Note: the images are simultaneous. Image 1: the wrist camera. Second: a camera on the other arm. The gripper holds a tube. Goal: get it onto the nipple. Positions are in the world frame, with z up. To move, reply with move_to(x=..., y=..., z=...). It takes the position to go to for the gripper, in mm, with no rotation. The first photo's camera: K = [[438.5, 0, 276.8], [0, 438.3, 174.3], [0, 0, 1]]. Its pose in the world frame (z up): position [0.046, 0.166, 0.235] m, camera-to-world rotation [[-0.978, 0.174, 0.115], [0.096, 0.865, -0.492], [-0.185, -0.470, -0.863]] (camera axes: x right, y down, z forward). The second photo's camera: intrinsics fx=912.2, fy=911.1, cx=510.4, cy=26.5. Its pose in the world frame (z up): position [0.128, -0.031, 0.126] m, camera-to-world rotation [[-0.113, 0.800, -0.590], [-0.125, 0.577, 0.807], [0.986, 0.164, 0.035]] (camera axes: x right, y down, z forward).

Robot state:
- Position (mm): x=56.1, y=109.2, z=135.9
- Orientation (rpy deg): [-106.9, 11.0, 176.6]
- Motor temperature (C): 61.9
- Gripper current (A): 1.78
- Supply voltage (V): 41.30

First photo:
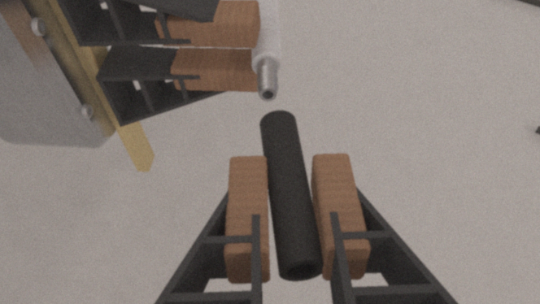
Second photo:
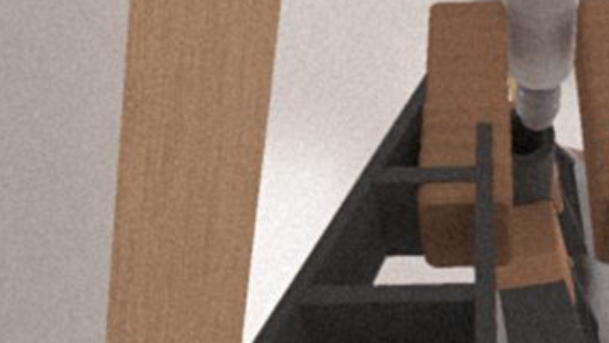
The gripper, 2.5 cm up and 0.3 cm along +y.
move_to(x=56.1, y=112.2, z=160.9)
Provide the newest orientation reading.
[-106.9, 11.0, 176.6]
